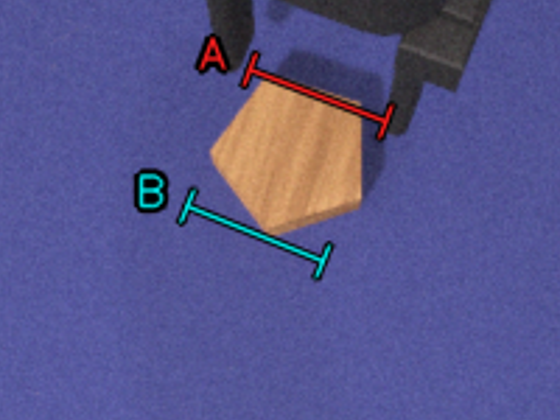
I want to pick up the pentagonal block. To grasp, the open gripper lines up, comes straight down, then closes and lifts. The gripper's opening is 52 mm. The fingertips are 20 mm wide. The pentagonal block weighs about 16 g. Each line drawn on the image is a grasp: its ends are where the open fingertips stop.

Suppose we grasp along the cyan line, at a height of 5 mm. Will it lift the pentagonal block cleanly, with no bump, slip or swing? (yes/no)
no
